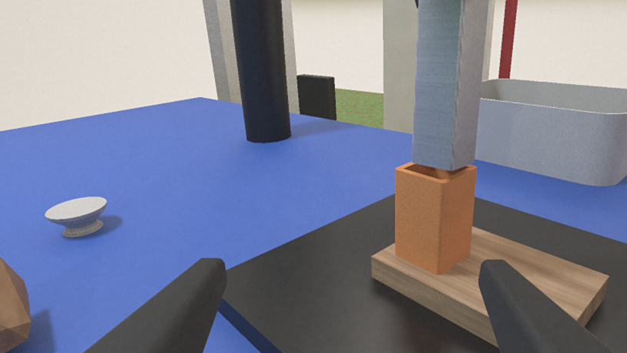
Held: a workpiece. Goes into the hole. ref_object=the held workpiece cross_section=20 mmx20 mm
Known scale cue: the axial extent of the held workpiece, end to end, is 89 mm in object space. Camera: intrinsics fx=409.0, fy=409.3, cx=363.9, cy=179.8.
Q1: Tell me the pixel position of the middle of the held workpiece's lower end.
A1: (442, 162)
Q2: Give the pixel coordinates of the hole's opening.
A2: (436, 167)
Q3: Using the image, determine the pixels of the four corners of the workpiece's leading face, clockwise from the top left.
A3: (410, 162), (435, 154), (475, 162), (451, 171)
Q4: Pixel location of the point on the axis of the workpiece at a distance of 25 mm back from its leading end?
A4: (447, 102)
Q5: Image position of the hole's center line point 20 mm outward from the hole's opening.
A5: (438, 123)
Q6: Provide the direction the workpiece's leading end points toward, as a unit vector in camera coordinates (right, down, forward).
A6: [-0.01, 0.96, 0.29]
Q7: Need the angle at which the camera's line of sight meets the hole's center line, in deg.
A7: 70
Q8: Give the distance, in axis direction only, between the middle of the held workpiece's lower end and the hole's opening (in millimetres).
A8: 4.0
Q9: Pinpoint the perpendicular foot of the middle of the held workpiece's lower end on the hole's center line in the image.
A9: (436, 159)
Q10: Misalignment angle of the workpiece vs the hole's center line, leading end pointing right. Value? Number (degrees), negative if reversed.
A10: -1
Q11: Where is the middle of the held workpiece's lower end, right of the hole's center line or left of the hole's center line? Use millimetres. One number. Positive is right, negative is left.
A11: 2.8
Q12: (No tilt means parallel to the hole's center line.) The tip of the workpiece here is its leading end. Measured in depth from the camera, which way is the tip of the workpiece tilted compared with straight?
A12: Toward the camera
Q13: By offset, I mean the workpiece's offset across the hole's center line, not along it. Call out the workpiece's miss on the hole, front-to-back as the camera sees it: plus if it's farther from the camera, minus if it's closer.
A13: -3.8 mm
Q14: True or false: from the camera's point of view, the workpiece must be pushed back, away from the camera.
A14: True
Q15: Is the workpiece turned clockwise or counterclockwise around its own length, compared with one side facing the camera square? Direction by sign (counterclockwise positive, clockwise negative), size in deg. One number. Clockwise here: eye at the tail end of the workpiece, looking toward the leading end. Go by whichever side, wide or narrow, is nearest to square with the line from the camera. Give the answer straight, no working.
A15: -30
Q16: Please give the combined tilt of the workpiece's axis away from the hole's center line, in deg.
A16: 5
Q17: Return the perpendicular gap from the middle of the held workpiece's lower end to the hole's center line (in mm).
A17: 4.7
